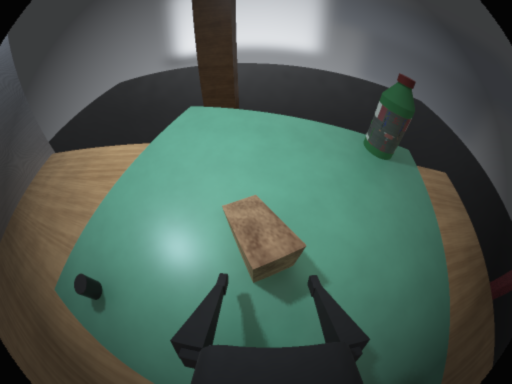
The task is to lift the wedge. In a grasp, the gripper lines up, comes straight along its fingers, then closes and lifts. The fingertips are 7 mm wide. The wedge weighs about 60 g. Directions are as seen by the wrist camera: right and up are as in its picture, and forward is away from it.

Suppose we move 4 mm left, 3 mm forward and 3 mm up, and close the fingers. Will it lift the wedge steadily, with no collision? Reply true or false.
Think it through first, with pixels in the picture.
Open fingertips: [223, 272] and [302, 275]
Their height above the table: 24 mm
Way in: clear.
The fingers overlap it by 5 mm from their tips.
They only catch its edge, so the first finger pushes it aside.
Answer: false
